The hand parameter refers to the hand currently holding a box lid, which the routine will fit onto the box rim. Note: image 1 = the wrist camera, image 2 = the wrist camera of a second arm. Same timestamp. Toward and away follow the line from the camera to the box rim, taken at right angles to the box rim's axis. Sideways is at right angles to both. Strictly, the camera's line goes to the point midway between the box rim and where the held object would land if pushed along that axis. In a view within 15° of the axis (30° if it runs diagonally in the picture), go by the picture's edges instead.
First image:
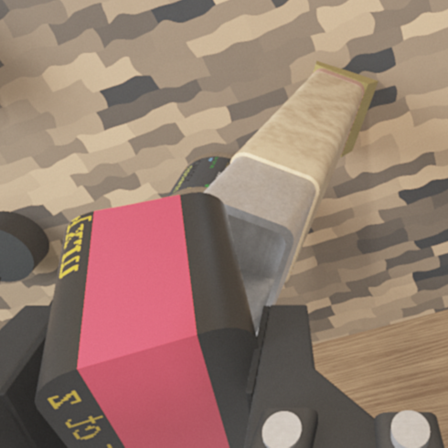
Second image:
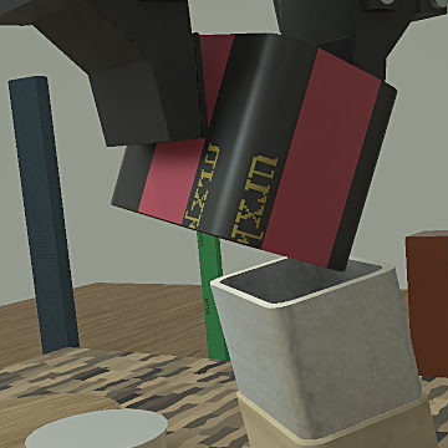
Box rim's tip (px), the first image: (229, 275)
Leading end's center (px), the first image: (167, 277)
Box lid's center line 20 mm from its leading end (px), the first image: (173, 363)
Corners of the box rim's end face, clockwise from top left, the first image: (195, 192), (297, 230), (258, 346), (170, 314)
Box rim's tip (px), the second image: (294, 274)
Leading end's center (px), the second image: (222, 237)
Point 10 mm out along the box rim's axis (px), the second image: (281, 220)
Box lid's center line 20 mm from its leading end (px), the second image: (253, 126)
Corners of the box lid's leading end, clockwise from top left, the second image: (98, 201), (217, 234), (358, 277), (228, 241)
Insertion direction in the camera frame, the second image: [0.24, 0.95, 0.22]
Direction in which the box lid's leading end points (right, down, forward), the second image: [-0.28, 0.96, 0.05]
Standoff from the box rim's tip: 9.8 mm
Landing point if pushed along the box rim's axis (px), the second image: (236, 290)
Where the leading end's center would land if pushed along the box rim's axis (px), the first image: (189, 250)
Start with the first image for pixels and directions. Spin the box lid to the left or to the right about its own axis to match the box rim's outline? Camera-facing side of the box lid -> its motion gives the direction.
Right
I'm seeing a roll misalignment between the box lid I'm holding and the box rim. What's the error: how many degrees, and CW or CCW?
17.9° CCW
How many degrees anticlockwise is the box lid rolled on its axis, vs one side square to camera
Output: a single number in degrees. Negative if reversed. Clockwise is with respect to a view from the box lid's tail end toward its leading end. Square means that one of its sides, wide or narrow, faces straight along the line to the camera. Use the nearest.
8.5
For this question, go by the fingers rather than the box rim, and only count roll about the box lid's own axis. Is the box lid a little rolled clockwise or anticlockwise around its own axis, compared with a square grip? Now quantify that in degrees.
1.4° clockwise
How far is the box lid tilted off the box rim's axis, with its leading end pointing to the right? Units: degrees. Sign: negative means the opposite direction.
-30.6
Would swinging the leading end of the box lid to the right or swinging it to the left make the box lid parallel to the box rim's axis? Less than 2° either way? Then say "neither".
Right
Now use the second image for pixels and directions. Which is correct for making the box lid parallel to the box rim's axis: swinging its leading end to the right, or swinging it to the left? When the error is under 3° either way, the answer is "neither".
Right
